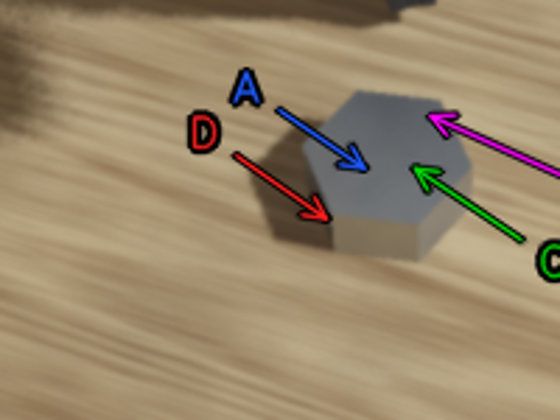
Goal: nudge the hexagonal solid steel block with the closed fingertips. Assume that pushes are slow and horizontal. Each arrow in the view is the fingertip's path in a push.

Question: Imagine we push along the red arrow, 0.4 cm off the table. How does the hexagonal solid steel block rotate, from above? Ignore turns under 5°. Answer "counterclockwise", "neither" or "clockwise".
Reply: counterclockwise
